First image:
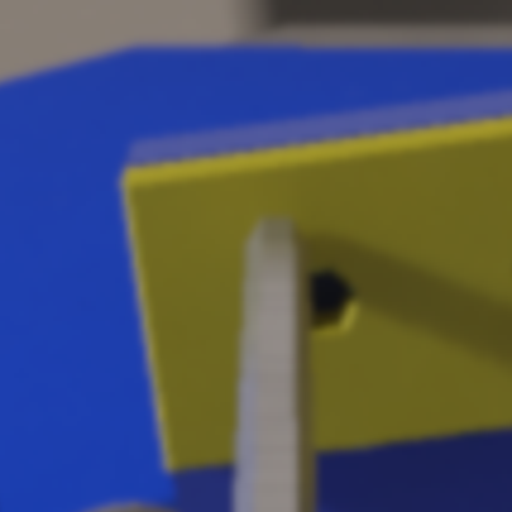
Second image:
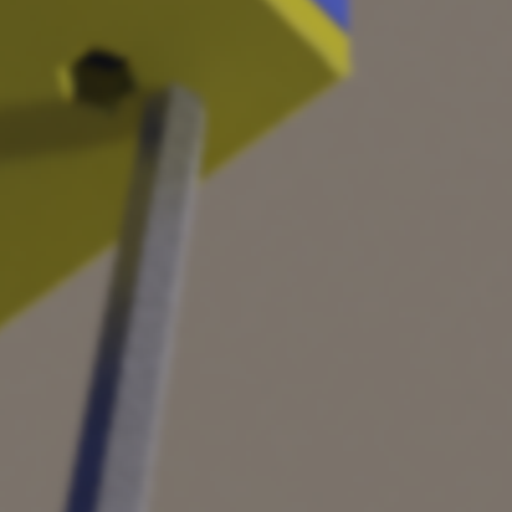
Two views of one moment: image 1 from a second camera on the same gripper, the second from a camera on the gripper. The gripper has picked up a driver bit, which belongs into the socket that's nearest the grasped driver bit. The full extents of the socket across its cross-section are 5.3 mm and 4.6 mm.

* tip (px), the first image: (277, 242)
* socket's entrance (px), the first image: (321, 301)
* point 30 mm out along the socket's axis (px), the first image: (331, 425)
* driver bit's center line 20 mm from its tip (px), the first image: (276, 341)
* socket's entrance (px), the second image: (99, 81)
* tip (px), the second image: (175, 110)
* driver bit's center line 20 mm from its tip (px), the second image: (147, 272)
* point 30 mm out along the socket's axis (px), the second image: (67, 376)
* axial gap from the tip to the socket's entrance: 0 mm
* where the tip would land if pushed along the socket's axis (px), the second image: (176, 107)
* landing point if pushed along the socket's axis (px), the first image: (277, 241)

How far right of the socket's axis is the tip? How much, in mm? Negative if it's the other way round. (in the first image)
-3

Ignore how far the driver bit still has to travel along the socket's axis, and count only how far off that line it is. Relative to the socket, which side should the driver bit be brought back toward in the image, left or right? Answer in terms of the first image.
Right

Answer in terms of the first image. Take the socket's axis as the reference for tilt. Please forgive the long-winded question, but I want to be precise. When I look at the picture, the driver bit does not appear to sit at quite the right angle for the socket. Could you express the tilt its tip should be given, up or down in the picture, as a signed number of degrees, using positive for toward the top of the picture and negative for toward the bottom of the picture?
-6°

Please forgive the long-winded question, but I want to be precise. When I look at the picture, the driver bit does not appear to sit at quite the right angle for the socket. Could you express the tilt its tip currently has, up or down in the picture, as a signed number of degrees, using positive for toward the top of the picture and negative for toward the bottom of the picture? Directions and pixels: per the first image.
+6°

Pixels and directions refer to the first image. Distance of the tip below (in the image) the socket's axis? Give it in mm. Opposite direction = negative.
-5

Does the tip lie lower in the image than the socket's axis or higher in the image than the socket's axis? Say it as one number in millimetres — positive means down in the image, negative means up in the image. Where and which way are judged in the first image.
-5

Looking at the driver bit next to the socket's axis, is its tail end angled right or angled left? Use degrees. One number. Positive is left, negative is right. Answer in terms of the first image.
0

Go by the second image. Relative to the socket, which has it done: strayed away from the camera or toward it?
away

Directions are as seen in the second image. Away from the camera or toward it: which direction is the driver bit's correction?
Toward the camera.
